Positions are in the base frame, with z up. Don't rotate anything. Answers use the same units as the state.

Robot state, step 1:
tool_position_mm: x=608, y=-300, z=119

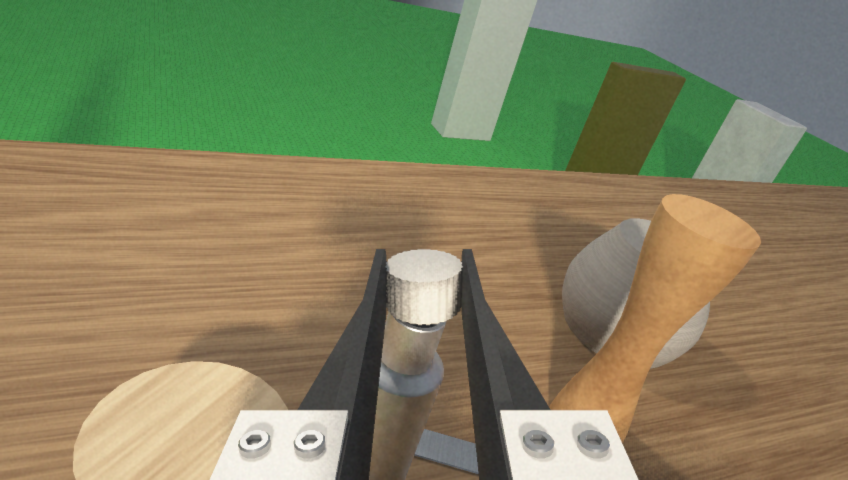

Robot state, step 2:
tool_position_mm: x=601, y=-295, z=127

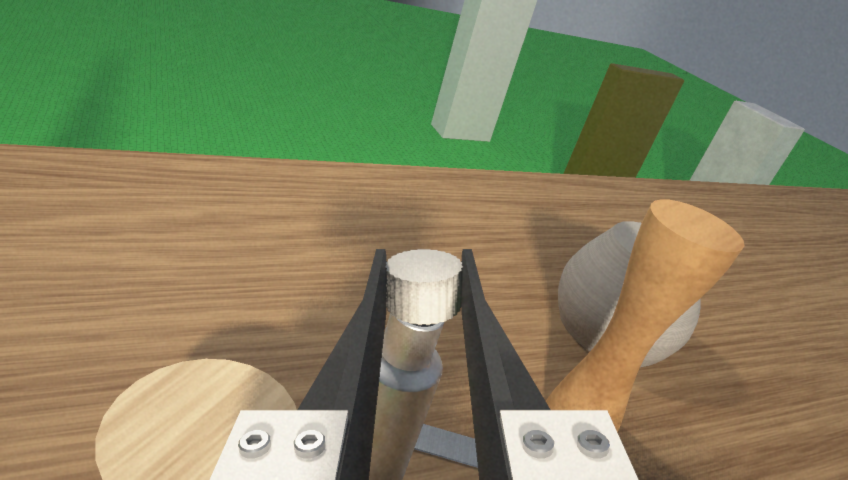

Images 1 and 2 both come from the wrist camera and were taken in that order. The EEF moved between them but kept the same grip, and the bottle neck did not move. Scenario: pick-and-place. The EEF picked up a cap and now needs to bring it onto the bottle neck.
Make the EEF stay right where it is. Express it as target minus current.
x=0, y=0, z=0

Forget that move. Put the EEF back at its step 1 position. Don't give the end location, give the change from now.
x=7, y=-5, z=-8
